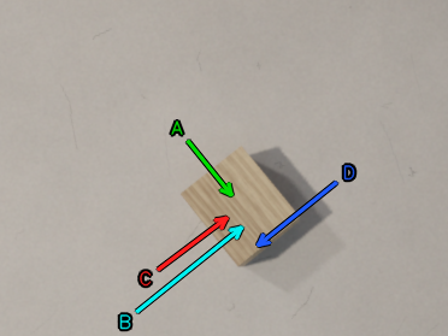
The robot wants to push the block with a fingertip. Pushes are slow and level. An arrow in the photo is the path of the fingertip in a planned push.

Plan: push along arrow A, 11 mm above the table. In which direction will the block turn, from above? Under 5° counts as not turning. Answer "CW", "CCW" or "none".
none
